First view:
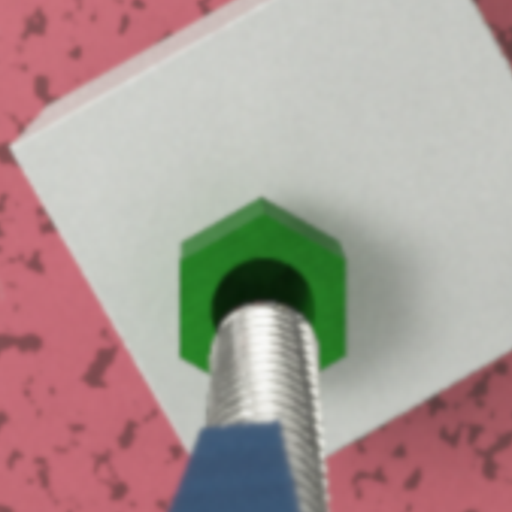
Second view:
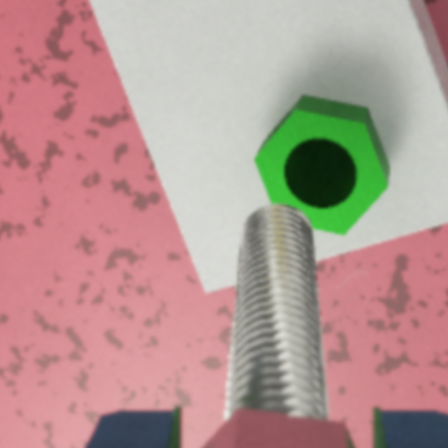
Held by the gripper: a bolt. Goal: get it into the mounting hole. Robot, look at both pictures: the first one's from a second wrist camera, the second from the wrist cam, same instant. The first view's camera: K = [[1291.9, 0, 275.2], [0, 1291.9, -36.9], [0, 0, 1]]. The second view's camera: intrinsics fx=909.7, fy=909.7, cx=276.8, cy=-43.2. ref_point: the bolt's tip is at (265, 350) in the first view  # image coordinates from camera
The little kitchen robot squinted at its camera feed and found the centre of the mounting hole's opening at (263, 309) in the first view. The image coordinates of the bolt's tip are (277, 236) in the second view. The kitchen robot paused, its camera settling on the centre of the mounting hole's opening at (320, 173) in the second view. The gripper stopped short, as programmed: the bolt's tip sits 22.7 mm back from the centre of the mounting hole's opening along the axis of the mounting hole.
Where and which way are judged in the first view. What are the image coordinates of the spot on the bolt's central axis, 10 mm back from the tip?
(264, 409)
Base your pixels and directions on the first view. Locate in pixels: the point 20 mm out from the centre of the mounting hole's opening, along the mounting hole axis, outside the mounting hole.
(270, 373)
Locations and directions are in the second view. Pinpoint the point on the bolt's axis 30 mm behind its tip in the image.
(277, 387)
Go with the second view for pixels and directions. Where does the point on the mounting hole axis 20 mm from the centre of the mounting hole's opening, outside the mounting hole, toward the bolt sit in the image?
(303, 227)
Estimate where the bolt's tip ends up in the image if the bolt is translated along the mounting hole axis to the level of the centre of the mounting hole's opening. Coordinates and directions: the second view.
(300, 173)
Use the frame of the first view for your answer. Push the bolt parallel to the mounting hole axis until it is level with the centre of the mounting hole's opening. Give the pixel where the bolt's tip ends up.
(257, 281)
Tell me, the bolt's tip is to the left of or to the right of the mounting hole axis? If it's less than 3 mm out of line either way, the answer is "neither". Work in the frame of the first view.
neither
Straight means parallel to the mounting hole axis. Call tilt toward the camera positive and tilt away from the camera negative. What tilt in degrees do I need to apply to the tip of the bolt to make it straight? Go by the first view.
-9°
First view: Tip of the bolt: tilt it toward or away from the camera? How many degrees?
Away, 9°
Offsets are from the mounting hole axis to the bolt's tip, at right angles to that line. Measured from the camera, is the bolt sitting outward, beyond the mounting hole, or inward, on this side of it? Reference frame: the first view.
Inward
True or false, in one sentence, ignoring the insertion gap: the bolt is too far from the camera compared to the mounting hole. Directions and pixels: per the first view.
False, it is not too far from the camera.
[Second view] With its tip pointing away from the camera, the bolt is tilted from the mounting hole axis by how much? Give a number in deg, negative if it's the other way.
-1
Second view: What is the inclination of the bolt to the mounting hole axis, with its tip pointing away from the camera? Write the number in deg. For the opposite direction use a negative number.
-1
